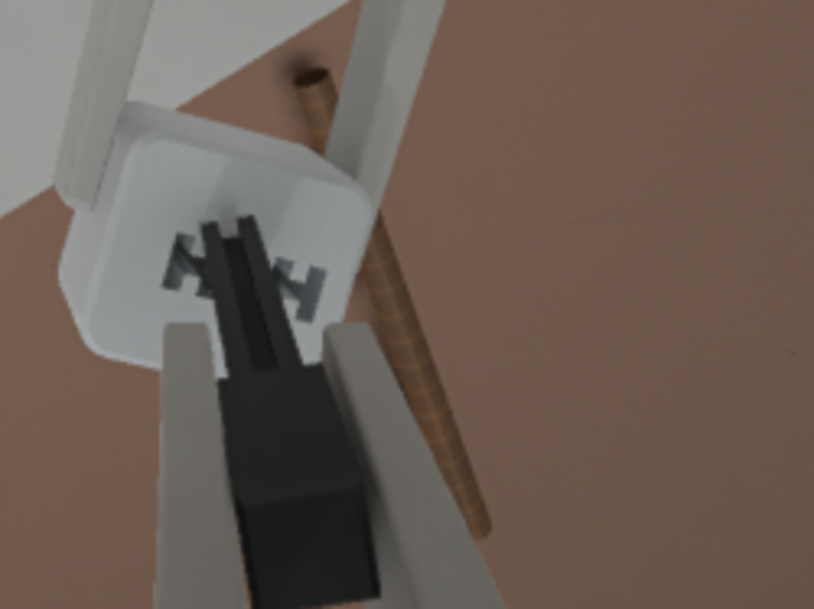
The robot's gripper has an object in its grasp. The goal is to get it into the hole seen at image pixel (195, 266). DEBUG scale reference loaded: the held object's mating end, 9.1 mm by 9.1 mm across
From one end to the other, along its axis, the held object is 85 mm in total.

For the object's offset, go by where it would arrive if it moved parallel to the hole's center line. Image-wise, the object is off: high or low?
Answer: High

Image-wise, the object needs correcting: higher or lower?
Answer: Lower

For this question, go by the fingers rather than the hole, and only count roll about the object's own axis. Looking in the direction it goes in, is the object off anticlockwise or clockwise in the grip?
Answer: anticlockwise

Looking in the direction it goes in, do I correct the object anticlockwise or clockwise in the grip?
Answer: clockwise

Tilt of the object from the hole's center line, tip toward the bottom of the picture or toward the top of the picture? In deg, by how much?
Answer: 1.8 degrees up

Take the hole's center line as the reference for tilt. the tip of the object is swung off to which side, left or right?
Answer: right

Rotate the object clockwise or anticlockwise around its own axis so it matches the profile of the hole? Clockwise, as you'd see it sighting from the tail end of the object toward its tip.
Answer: Clockwise

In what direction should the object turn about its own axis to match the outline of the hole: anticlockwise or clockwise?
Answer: Clockwise
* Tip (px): (231, 246)
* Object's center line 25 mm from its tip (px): (246, 306)
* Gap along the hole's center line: 1.0 mm
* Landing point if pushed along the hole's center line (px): (229, 244)
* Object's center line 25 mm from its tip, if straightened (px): (279, 299)
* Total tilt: 11.0 degrees
